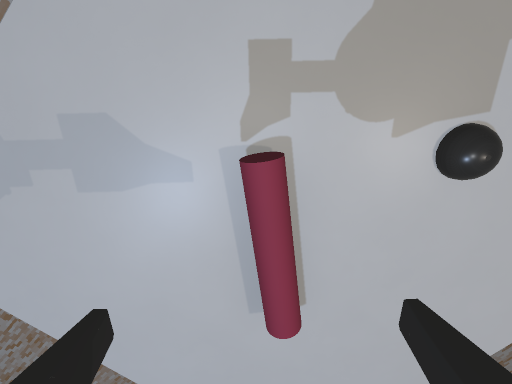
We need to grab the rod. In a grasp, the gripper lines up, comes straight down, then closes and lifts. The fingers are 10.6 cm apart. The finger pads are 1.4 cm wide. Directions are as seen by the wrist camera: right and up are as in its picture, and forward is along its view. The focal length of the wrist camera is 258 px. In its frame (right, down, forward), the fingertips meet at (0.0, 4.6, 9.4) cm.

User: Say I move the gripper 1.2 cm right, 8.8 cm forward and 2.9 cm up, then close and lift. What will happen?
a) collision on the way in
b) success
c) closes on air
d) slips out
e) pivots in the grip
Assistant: c

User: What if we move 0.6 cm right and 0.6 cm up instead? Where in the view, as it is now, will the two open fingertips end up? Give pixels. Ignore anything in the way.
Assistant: (127, 306) and (417, 296)

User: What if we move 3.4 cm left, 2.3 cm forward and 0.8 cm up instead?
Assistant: (64, 278) and (298, 270)

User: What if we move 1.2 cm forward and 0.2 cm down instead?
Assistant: (127, 311) and (384, 303)

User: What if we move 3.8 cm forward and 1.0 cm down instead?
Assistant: (152, 303) and (359, 296)

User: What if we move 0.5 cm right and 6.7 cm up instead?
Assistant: (125, 136) and (415, 129)

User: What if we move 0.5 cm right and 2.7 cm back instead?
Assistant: (69, 374) and (478, 360)
